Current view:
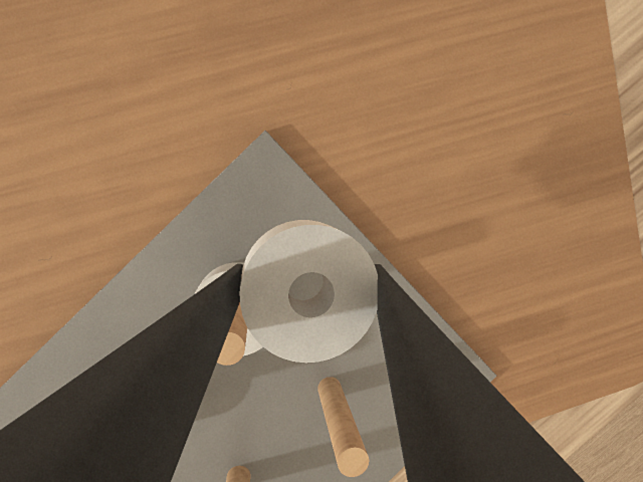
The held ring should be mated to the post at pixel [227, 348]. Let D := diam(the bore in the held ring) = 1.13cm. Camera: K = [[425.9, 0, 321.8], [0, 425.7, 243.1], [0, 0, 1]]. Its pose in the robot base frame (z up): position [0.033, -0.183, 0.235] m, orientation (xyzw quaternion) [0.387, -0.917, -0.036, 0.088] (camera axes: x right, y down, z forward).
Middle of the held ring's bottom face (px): (303, 280)
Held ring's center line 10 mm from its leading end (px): (307, 288)
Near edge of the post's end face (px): (227, 332)
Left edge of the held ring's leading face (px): (241, 281)
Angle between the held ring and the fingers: 14°
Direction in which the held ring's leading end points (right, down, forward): [-0.16, -0.12, 0.98]
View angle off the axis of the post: 22°
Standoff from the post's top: 9 mm
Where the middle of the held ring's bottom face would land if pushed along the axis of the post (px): (300, 274)
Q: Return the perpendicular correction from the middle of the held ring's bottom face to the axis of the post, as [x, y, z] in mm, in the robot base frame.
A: [-0.7, 31.4, 0.0]
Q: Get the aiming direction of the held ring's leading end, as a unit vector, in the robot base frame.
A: [0.01, 0.03, -1.00]
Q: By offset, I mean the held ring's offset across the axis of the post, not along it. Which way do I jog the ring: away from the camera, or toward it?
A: away
